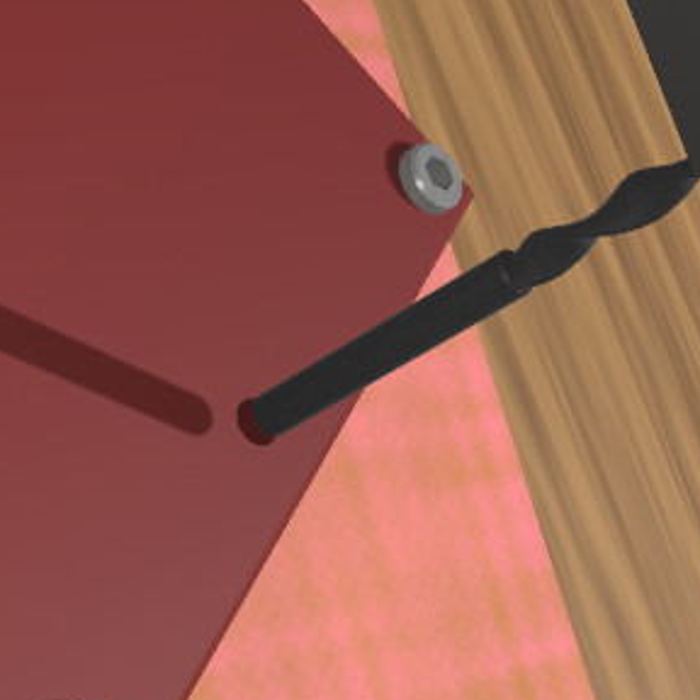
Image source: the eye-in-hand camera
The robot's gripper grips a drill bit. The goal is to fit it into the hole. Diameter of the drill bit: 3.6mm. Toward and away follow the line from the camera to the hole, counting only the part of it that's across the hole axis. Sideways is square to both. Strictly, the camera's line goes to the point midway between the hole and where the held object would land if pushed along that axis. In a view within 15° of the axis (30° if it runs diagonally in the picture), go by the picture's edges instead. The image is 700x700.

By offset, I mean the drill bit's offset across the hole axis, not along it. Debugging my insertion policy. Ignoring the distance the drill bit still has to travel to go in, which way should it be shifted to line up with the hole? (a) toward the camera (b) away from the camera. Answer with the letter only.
b
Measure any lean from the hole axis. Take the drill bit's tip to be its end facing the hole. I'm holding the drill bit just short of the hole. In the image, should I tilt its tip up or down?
Up
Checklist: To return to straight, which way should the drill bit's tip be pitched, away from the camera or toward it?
The tip should be pitched 4° away from the camera.
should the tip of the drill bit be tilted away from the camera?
yes
